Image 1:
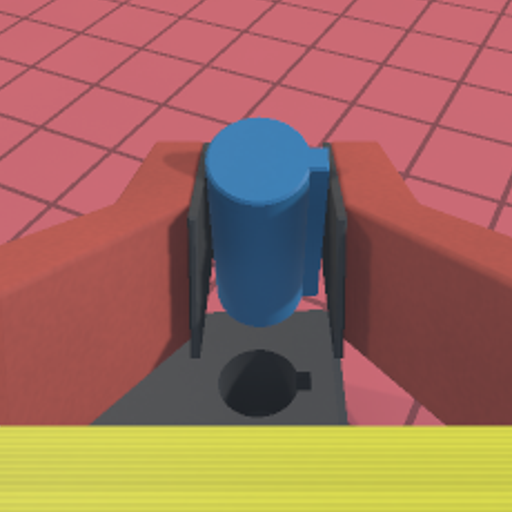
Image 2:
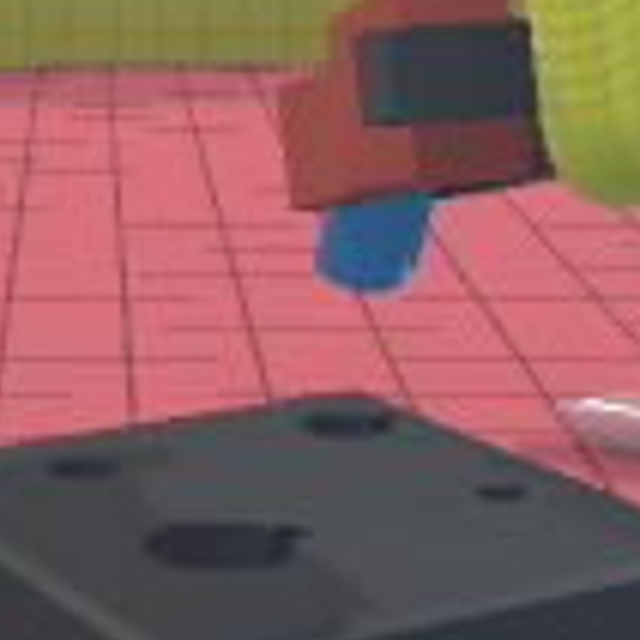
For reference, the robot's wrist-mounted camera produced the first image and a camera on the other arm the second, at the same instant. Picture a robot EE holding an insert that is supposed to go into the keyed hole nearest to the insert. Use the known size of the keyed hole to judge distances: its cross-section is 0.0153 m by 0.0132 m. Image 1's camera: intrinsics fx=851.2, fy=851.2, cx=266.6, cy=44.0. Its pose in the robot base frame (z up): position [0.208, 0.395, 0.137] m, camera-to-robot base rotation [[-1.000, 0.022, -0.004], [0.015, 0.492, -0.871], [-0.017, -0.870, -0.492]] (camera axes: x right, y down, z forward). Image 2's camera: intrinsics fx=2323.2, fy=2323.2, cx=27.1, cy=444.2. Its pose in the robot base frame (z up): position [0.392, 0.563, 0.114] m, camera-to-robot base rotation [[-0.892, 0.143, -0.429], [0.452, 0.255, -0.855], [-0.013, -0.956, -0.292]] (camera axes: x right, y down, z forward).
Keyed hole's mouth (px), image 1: [258, 382]
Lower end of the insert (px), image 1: [260, 286]
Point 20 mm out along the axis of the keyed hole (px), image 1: [255, 293]
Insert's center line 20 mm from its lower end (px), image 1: [259, 216]
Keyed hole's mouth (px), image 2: [344, 425]
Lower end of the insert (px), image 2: [358, 270]
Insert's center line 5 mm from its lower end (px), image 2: [366, 238]
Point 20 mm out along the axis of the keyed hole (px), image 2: [348, 287]
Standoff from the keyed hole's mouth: 23 mm
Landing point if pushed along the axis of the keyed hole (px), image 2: [353, 426]
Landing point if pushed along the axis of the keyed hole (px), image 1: [263, 388]
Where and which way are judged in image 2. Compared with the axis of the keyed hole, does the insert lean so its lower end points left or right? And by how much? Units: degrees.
10.8 degrees left
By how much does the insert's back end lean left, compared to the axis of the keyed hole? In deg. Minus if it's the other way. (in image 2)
-10.8
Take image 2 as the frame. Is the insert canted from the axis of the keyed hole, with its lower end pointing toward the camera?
No
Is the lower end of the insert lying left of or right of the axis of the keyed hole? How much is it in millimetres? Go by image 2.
1 mm right
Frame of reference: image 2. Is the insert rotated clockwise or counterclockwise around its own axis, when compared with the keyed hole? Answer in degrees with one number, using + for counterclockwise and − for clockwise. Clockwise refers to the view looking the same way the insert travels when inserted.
-1.0
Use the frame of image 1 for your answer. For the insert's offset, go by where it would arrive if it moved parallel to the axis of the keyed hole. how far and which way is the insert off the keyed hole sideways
1 mm right
